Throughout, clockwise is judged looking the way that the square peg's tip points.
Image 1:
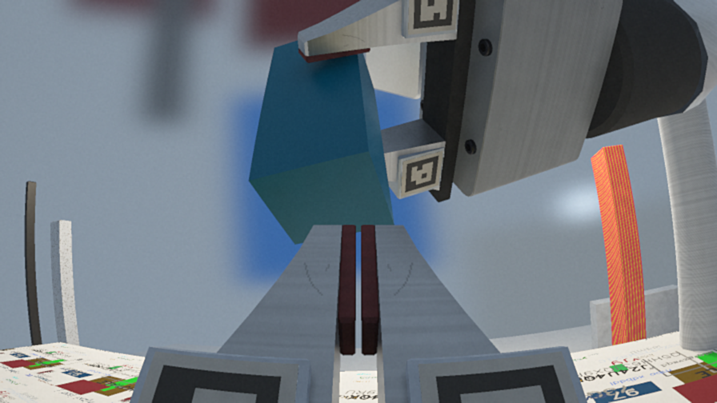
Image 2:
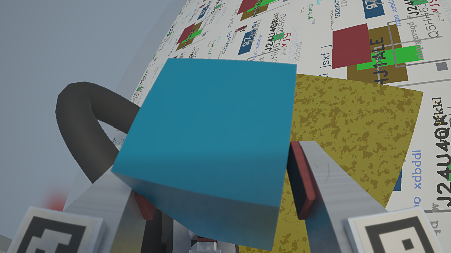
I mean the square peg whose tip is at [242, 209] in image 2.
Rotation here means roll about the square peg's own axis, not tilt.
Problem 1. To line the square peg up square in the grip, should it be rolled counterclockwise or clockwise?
counterclockwise
